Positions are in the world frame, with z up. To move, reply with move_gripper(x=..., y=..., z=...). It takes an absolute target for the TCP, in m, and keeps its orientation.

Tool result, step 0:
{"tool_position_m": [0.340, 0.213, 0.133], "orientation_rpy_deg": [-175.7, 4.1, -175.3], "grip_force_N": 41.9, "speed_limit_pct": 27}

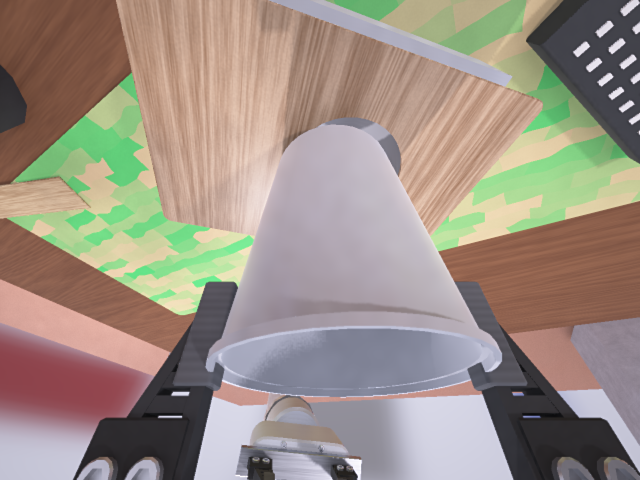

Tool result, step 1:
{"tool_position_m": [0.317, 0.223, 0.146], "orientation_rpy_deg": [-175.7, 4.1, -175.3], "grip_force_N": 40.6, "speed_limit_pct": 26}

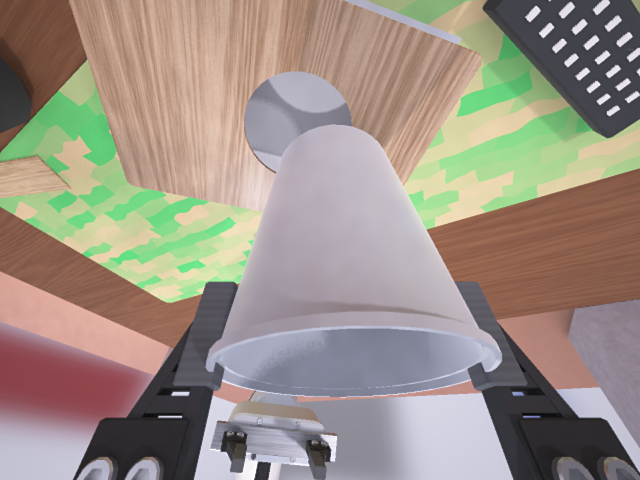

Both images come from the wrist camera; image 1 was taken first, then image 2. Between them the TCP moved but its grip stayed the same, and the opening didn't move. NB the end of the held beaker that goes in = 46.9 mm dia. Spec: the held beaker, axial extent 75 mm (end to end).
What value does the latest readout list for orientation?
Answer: [-175.7, 4.1, -175.3]
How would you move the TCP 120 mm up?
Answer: move_gripper(x=0.317, y=0.223, z=0.266)
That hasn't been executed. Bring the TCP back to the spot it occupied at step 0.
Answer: move_gripper(x=0.340, y=0.213, z=0.133)
